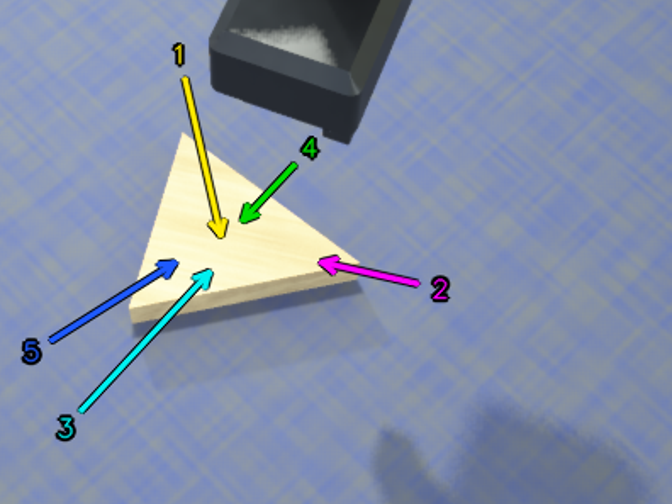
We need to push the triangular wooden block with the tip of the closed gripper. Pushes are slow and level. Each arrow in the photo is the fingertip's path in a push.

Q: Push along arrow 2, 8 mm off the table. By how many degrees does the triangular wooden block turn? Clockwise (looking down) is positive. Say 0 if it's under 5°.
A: 0
